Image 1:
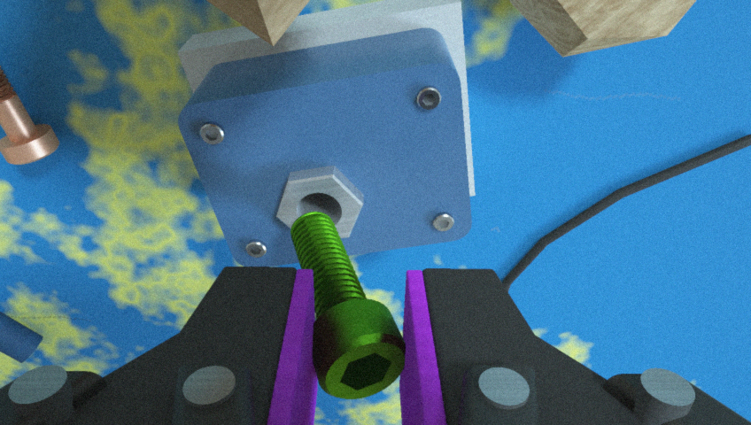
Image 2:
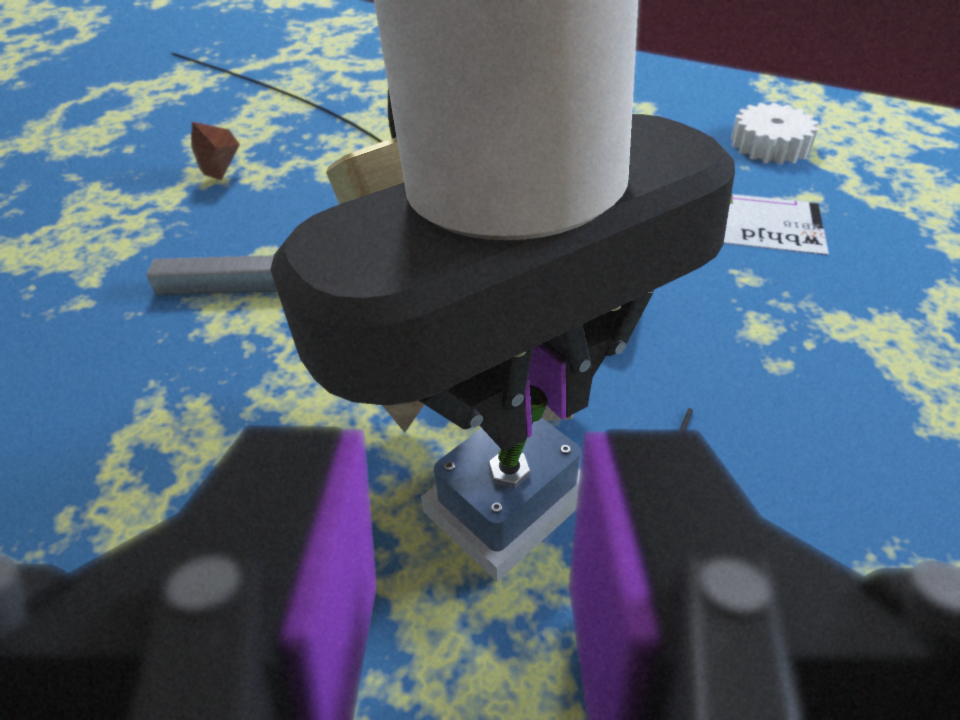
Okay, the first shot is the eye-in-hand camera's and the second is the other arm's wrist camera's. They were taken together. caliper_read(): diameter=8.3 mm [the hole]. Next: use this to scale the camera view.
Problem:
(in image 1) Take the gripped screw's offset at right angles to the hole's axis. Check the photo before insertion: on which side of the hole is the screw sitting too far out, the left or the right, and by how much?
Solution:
The left, 0.9 mm
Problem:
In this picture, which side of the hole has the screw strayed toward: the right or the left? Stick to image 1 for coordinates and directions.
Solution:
It has strayed toward the left.
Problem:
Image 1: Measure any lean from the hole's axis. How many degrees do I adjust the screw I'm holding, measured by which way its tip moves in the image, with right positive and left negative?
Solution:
17°
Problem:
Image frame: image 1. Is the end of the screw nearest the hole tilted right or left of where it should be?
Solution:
left
